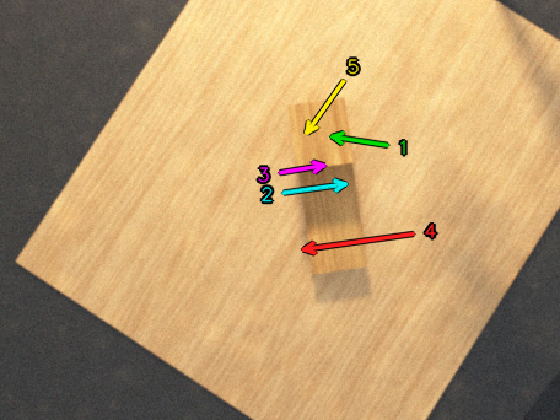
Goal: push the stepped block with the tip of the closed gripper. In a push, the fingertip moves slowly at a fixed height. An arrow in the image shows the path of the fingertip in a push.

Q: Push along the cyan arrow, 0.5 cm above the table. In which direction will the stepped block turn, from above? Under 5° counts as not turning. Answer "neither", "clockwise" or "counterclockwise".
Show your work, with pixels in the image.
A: The push goes from (284, 192) to (345, 184).
In the image, it goes mostly right.
The center of mass is at (325, 164).
The push's line passes below the center of mass.
Pushing right, below the center of mass, turns it counterclockwise.
Answer: counterclockwise
